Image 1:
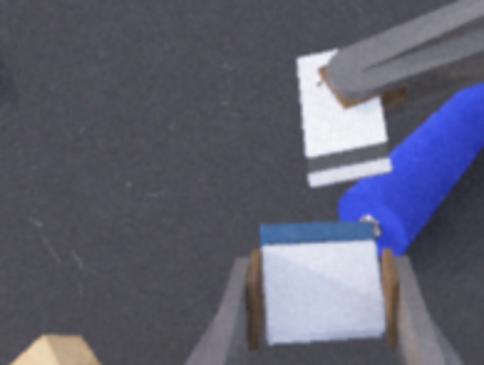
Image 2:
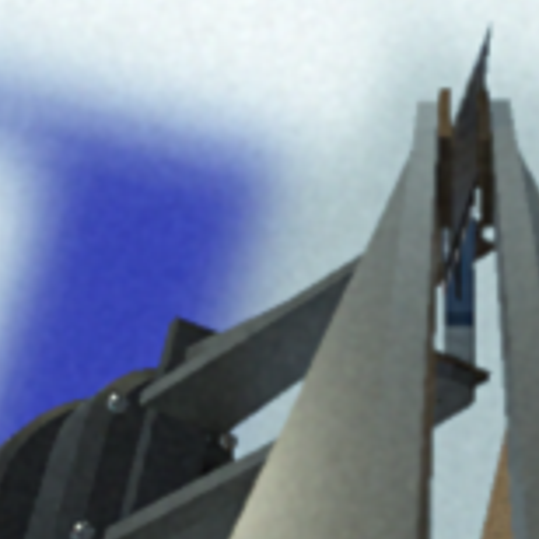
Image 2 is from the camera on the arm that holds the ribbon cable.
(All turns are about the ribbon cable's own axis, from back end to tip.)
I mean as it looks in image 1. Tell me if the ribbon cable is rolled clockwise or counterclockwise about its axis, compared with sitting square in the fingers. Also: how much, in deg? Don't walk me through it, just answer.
counterclockwise, 16°
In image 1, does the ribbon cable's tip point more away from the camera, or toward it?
toward
